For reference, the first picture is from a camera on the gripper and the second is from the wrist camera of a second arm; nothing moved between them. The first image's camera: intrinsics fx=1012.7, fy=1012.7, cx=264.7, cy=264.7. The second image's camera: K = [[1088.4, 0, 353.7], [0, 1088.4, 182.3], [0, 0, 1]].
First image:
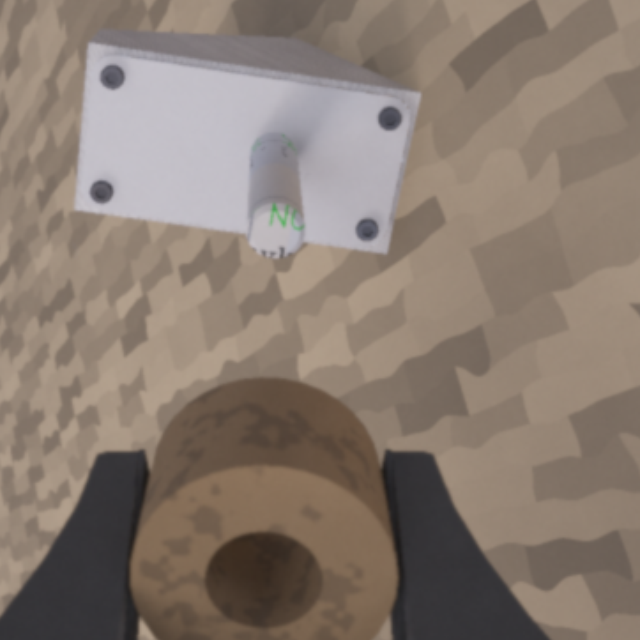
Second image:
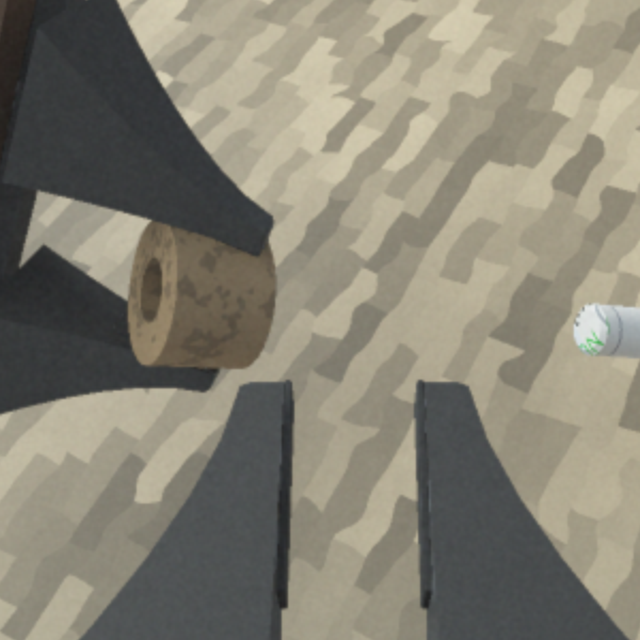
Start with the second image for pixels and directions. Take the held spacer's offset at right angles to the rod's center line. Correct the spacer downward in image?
Yes

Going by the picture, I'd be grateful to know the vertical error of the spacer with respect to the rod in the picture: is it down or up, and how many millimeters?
Up, 1 mm

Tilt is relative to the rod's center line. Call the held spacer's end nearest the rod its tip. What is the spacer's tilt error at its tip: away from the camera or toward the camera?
The tip is off by 2° away from the camera.

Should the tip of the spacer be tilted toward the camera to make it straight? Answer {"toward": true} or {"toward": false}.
{"toward": true}

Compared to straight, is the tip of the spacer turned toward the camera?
No

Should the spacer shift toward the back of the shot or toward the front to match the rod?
Toward the back
